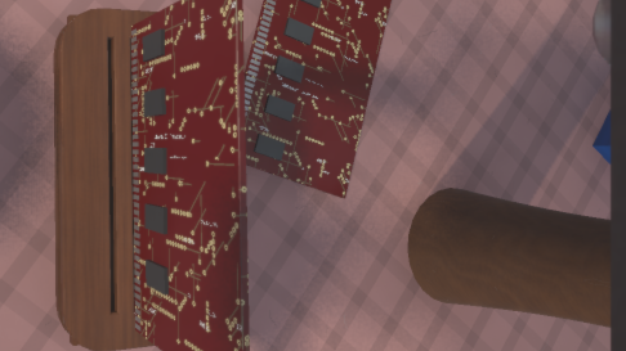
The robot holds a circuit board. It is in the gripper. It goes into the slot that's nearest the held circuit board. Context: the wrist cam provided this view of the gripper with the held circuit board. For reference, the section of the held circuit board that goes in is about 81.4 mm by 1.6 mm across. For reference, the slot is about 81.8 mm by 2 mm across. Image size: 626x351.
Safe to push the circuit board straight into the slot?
Yes. It's lined up and straight, so push it straight in.
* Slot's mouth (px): (112, 174)
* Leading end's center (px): (135, 176)
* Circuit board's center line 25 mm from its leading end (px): (178, 181)
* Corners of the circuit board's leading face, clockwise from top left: (130, 33), (136, 33), (140, 322), (134, 322)
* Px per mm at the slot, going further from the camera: 3.2
